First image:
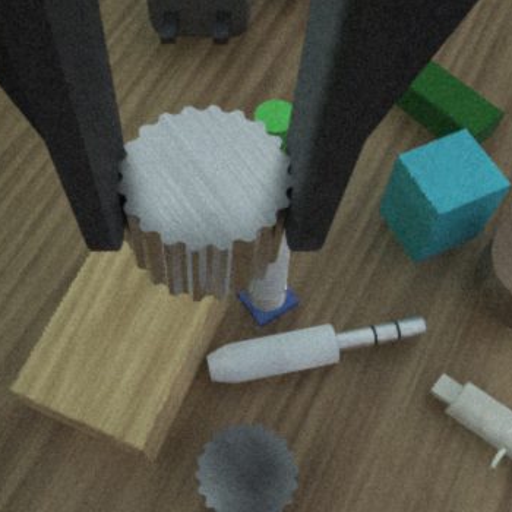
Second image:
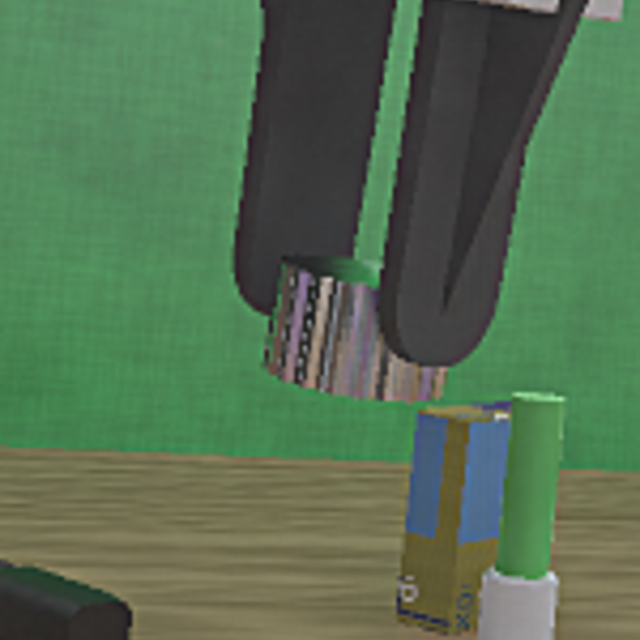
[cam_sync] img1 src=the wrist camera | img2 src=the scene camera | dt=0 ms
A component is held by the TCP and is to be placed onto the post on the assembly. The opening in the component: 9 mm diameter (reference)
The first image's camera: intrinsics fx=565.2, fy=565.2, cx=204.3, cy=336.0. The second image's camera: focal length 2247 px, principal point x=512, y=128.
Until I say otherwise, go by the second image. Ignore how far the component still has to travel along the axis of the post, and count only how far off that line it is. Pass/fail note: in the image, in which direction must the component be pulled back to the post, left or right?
Right
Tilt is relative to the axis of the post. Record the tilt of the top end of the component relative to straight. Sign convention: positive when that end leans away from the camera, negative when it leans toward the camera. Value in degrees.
-3°
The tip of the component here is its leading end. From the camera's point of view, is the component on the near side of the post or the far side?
The near side.
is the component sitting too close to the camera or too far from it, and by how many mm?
too close to the camera, 12 mm
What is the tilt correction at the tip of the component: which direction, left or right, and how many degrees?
Right, 3°
